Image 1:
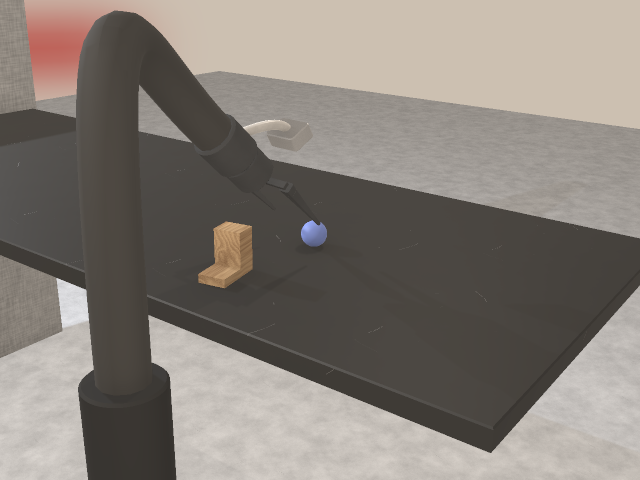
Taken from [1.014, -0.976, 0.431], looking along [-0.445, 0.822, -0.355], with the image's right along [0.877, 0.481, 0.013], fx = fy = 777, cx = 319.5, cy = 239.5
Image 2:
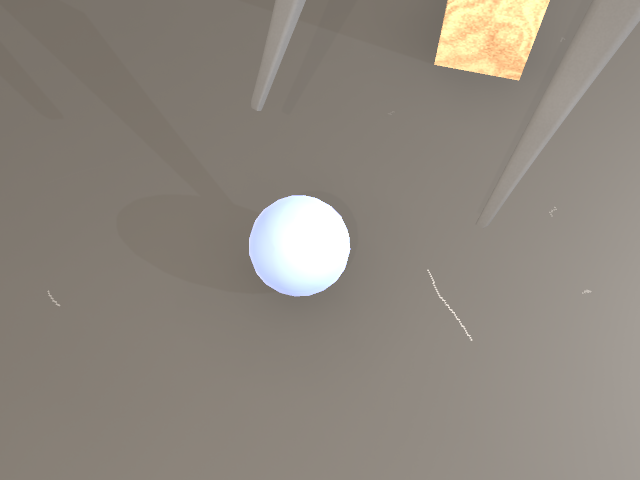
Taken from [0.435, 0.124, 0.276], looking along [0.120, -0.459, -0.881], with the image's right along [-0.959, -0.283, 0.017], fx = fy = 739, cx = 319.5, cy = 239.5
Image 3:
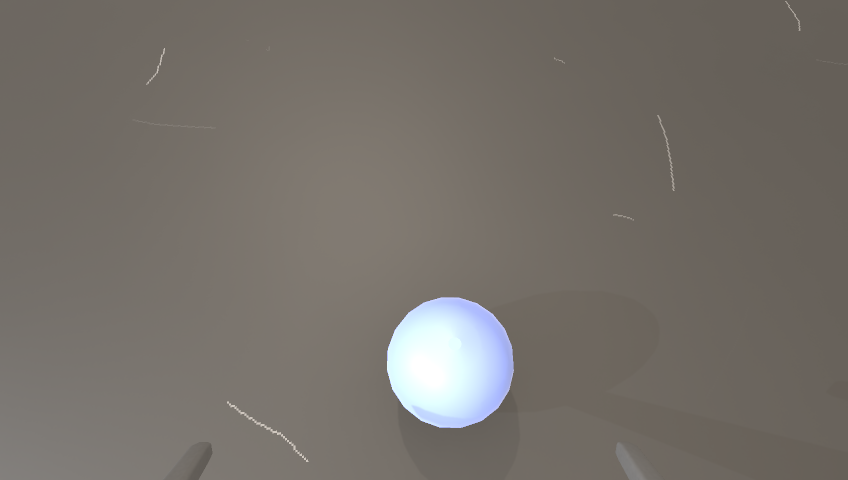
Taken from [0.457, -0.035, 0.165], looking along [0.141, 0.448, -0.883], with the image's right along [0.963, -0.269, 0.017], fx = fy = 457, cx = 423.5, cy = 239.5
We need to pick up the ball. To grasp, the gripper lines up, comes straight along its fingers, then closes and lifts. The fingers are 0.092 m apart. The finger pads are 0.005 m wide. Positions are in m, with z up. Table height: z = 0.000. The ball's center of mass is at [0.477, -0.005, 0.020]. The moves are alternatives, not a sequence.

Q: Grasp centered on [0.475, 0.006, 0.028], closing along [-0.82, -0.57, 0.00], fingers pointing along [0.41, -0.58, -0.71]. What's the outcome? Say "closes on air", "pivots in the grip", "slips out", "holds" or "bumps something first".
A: slips out

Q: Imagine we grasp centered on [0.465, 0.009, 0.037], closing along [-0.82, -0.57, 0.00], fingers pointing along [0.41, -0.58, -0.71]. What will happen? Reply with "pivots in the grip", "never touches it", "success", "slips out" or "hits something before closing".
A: never touches it

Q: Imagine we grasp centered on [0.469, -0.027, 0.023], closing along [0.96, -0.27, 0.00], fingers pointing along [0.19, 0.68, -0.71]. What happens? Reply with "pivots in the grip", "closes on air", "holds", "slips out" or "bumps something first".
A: closes on air

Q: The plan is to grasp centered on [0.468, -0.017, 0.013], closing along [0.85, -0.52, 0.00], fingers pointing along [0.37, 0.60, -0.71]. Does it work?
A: No.

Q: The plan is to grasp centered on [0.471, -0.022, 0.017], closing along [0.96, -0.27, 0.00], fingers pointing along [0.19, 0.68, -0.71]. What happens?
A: A finger catches its edge, and pushes it aside.

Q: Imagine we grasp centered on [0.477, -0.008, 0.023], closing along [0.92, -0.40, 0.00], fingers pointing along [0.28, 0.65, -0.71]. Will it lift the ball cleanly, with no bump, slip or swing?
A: Yes.

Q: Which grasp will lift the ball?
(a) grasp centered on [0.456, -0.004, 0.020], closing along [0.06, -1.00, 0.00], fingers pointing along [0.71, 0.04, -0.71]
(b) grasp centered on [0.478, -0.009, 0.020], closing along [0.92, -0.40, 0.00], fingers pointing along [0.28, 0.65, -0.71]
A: (b)
